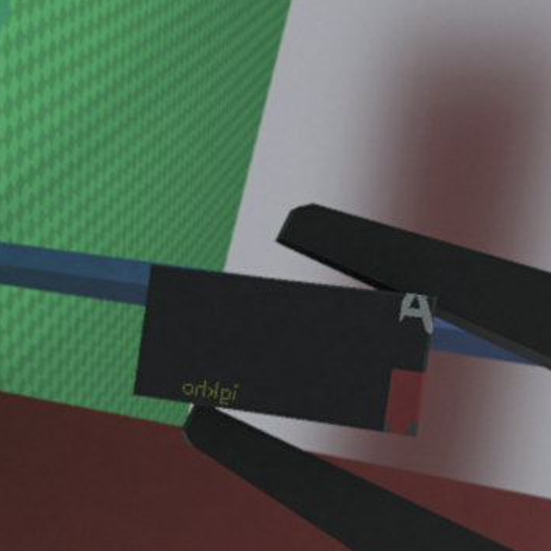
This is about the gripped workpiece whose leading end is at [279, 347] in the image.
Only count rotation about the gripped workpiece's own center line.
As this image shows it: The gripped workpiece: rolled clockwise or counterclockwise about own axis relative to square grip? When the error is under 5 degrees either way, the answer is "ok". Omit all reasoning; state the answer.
counterclockwise
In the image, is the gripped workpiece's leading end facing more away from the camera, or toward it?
toward
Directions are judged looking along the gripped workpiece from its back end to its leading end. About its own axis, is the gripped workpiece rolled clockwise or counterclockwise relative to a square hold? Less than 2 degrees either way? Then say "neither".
clockwise
